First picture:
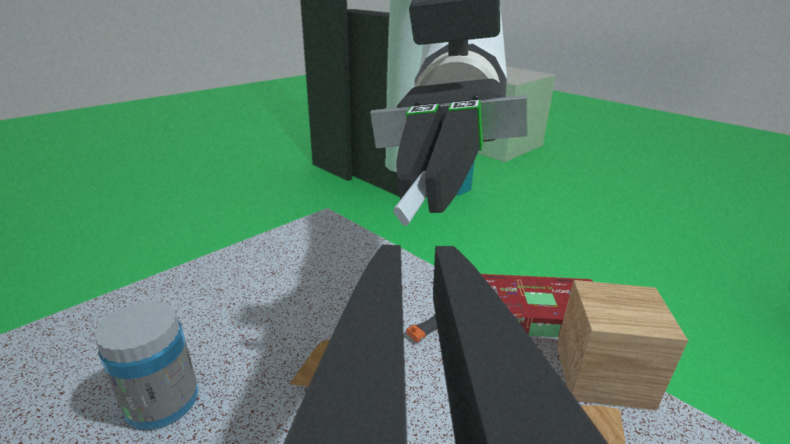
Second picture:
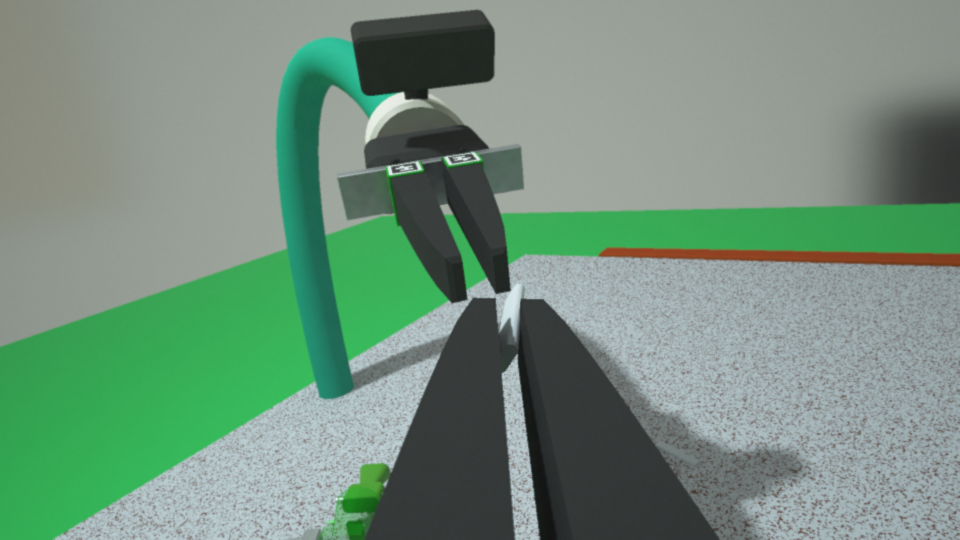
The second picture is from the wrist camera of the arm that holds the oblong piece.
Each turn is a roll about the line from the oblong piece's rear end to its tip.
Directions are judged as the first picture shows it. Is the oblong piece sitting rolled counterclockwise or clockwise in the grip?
Counterclockwise

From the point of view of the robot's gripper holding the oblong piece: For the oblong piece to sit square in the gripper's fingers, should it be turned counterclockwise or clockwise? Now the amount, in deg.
28° counterclockwise

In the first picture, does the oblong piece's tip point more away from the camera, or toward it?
Toward

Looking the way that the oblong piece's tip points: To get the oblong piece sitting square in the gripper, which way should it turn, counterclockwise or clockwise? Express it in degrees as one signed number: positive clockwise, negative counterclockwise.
-28
